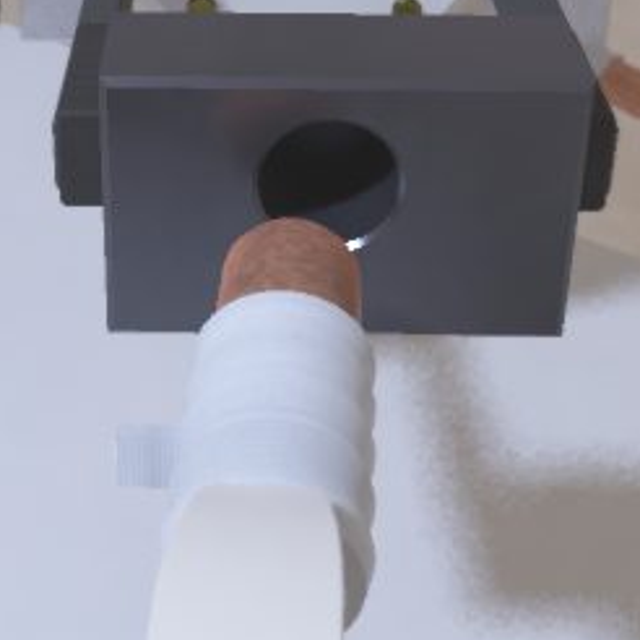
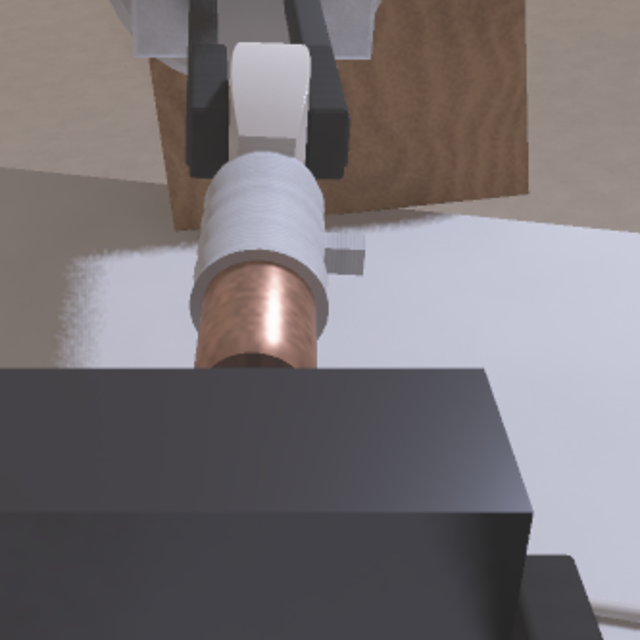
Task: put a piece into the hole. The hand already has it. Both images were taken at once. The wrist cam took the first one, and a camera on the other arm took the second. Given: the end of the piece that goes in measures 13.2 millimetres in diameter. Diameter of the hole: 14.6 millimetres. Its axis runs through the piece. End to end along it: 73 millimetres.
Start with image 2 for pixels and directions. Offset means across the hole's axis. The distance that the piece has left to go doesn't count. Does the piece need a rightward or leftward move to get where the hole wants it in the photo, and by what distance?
Leftward, 3.9 mm
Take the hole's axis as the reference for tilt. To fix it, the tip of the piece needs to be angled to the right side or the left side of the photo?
It needs to be angled to the right side.
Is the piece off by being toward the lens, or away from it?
Away from the lens, 2.5 mm.
